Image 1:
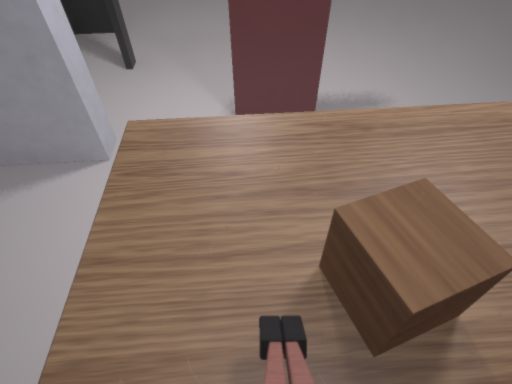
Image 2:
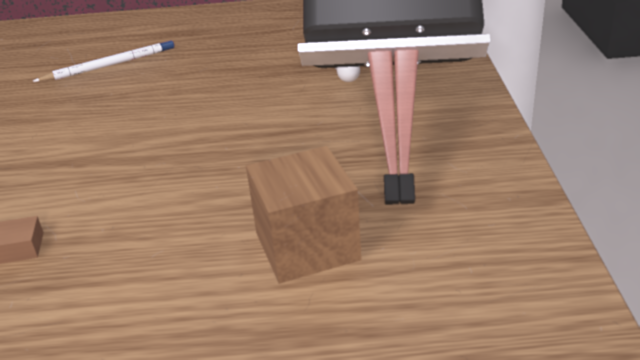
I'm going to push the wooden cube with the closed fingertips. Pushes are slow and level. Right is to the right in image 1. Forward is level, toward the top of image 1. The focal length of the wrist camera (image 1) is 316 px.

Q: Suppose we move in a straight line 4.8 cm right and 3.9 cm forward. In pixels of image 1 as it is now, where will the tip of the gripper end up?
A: (367, 250)

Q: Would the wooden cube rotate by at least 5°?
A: Yes

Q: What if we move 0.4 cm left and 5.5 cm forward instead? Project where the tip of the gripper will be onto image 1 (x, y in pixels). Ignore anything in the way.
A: (267, 226)
